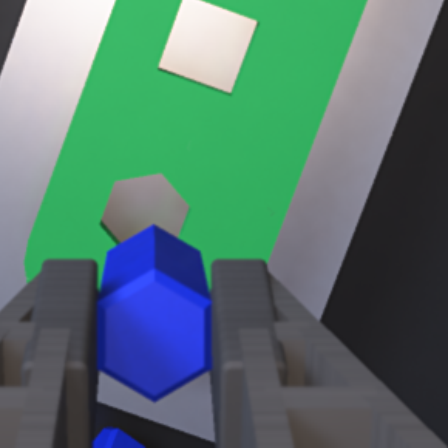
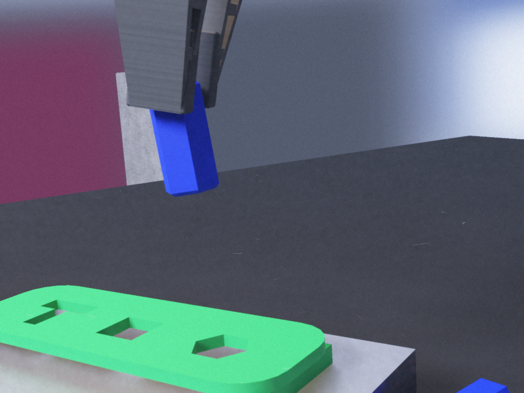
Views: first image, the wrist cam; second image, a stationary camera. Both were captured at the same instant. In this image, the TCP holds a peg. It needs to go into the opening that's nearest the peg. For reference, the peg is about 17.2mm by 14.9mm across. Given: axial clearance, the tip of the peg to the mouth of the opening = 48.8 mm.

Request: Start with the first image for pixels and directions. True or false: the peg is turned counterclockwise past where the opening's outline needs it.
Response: True
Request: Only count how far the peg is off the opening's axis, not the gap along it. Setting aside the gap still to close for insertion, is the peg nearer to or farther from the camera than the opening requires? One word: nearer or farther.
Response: nearer
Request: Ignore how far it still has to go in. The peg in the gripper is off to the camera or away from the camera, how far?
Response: To the camera, 5 mm.
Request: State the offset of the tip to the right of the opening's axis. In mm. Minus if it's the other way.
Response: 2
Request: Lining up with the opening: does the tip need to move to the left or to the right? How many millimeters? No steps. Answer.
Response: 2 mm left
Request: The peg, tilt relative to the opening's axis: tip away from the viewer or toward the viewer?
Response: Away
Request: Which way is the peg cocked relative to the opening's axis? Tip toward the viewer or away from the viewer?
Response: Away
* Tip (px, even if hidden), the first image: (153, 276)
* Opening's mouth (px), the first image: (145, 216)
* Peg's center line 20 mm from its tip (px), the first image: (154, 311)
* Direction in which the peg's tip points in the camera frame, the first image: [0.00, 0.04, 1.00]
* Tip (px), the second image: (193, 191)
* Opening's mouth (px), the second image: (220, 346)
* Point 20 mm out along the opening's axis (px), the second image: (215, 284)
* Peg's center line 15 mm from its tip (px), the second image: (183, 142)
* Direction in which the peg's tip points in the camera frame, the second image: [0.18, 0.97, 0.16]
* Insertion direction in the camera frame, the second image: [0.06, 0.98, 0.19]
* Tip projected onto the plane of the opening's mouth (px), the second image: (205, 343)
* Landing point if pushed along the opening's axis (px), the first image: (153, 191)
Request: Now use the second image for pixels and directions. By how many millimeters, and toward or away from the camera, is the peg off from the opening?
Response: 3 mm away from the camera.
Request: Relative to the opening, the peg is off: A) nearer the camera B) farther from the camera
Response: B
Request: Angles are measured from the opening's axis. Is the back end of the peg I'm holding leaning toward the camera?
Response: No.
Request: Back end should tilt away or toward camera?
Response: toward
